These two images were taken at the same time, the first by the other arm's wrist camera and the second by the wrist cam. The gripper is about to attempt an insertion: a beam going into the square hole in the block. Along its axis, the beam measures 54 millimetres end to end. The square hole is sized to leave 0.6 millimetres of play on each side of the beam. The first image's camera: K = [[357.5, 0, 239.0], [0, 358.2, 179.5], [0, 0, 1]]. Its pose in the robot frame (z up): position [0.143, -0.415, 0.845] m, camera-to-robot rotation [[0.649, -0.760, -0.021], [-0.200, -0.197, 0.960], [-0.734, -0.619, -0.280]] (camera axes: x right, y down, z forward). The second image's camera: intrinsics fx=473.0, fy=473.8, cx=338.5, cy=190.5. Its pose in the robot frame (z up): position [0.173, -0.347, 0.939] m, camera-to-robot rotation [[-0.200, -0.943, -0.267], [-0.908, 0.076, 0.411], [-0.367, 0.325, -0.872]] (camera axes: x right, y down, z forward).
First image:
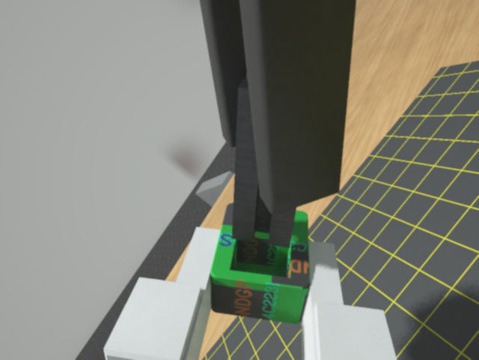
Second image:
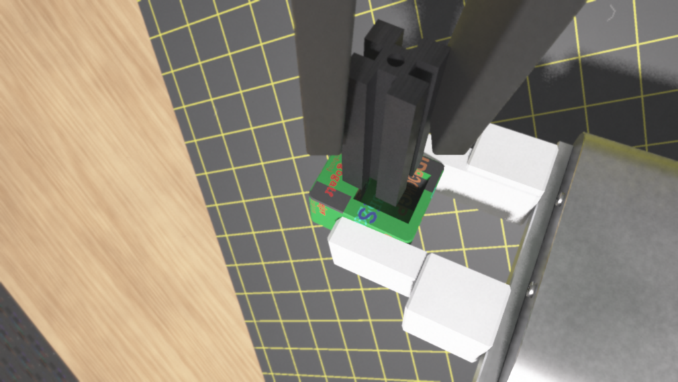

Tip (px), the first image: (264,224)
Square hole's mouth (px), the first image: (262,251)
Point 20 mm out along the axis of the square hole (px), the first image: (266,210)
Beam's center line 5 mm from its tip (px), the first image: (265,213)
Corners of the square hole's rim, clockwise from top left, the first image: (237,227), (291,234), (290,278), (229,270)
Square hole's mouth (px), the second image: (392,186)
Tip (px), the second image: (382,170)
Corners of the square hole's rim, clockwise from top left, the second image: (377,152), (431,175), (408,224), (352,198)
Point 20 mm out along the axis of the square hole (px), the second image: (400,159)
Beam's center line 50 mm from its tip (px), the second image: (394,70)
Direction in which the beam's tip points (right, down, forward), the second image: [0.02, 0.45, 0.89]
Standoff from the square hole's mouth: 8.8 mm
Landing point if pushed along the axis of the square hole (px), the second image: (379,182)
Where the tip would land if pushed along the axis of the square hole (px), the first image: (262,241)
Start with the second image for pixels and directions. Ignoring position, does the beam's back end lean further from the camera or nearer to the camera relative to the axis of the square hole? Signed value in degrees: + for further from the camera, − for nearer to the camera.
1
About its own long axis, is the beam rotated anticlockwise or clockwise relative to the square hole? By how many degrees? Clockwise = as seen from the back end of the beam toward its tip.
Clockwise, 3°
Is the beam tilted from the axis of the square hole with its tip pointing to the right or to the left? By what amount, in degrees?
Right, 3°
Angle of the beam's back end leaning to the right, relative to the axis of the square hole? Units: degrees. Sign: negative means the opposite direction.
-3
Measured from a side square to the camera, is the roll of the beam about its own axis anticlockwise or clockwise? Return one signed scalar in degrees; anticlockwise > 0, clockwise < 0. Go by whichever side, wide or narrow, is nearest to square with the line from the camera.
-21
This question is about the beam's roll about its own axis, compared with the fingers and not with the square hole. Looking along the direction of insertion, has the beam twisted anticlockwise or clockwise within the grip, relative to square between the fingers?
clockwise
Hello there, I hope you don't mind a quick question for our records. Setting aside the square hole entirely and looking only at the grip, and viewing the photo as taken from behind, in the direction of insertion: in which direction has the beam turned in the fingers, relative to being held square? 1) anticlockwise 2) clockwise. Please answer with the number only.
2
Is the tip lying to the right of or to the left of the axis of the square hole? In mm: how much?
Left, 4.8 mm
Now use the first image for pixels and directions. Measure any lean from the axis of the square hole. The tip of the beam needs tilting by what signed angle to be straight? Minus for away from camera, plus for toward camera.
-3°
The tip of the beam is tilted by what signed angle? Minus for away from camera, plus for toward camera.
+3°
